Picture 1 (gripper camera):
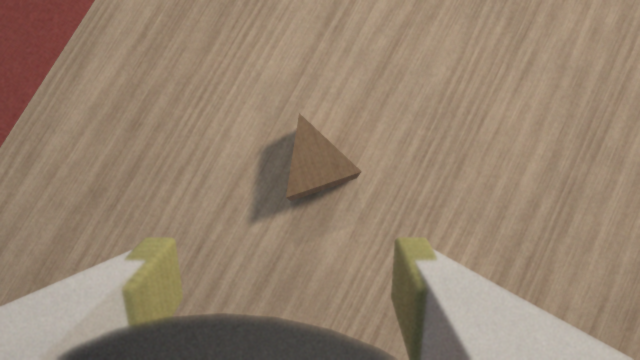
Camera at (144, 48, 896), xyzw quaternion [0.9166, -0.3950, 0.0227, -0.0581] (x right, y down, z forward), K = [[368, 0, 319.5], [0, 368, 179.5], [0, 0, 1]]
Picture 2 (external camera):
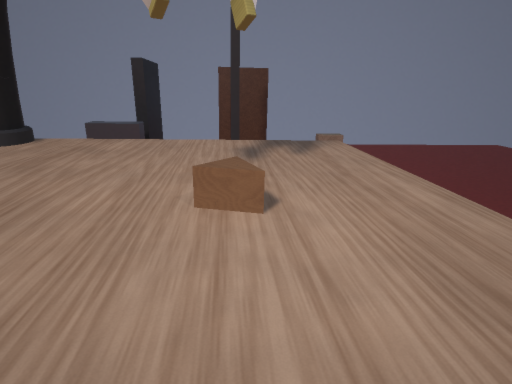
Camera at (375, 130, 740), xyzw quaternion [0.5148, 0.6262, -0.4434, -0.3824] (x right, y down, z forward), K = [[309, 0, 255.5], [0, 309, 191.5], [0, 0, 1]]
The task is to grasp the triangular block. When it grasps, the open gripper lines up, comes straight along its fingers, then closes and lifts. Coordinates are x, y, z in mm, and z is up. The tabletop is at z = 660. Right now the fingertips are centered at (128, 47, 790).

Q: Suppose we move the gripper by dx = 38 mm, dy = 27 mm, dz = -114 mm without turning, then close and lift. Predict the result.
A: It's held firmly, and lifts cleanly.
